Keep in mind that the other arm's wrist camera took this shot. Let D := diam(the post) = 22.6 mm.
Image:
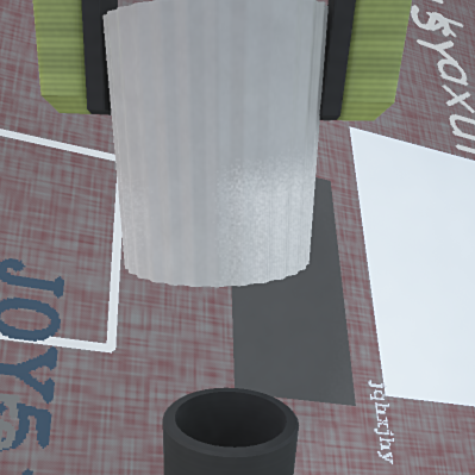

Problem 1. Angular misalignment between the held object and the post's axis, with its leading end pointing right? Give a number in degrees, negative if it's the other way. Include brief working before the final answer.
Leading end at (215, 260)
30 mm back along its center line: (214, 23)
If it were straight, that would be at (221, 23)
The difference has a component of 7.1 px left
At about 7.91 px/mm, that's 7.1 / 7.91 = 0.9 mm
Its tail end leans asin(0.9 / 30) = 2° that way, so its leading end points right
Answer: +2
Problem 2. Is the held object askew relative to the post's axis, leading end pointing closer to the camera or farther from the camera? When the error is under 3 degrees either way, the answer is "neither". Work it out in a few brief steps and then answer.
If it were straight, the held object would be seen about 77° from end-on
It's seen about 76° from end-on
Its tail end leans 77 - 76 = 1° closer to the camera, so its leading end points farther from the camera
Answer: neither
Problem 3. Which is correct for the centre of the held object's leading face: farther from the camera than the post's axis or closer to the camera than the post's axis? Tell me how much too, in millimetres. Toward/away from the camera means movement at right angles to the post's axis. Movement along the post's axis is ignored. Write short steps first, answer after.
Leading end at (215, 260), post at (230, 416)
Gap along the axis ≈ 24.8 mm
Pushed straight on, it lands at (212, 403)
Its miss has a component of 12.7 px farther from the camera
Scale that way ≈ 2.85 px/mm
Offset = 12.7 / 2.85 = 4.5 mm
Answer: 4.5 mm farther
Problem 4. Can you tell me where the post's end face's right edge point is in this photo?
(296, 419)
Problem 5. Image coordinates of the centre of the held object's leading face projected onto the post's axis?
(236, 268)
